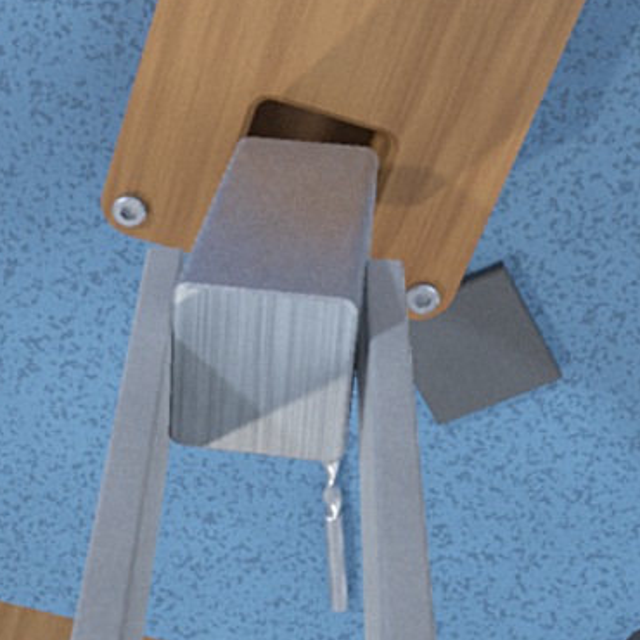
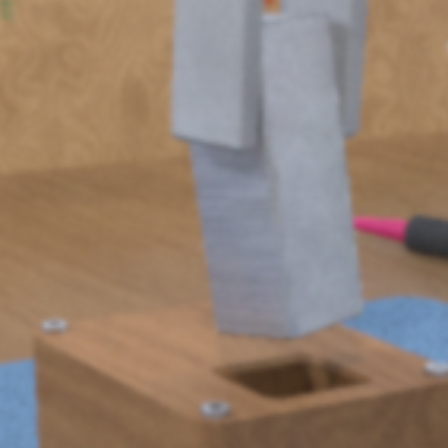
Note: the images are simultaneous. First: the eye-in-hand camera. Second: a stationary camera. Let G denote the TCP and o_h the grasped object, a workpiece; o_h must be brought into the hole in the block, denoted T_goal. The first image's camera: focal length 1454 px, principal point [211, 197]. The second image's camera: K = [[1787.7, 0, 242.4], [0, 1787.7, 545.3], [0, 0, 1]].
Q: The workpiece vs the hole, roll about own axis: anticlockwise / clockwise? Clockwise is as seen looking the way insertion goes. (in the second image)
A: Anticlockwise

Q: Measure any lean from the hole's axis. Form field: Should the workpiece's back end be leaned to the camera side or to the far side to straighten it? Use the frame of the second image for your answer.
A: The back end should be leaned 2° to the camera side.

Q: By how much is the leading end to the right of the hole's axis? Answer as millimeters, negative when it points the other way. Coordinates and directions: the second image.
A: 0

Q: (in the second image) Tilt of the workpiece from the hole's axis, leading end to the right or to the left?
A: Right

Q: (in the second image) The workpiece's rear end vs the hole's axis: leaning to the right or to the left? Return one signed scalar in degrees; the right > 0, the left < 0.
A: -8

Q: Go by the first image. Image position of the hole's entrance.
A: [305, 179]

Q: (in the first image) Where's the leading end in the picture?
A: [303, 207]

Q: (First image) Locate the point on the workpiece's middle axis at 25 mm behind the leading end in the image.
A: [288, 265]

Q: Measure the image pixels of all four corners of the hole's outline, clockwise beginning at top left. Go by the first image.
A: [259, 98], [395, 139], [349, 256], [219, 217]

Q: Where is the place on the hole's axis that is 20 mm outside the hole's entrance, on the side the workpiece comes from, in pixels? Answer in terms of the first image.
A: [302, 235]

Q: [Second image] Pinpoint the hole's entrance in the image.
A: [291, 375]

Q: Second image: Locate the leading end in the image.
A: [290, 323]

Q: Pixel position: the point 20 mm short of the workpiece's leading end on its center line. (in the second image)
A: [277, 229]

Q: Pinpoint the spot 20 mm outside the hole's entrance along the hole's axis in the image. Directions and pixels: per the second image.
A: [292, 282]

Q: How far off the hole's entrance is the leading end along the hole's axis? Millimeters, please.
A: 11 mm

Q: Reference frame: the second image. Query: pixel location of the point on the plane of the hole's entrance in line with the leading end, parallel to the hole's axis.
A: [289, 374]

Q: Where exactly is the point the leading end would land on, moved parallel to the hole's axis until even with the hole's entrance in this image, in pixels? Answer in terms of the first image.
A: [305, 177]
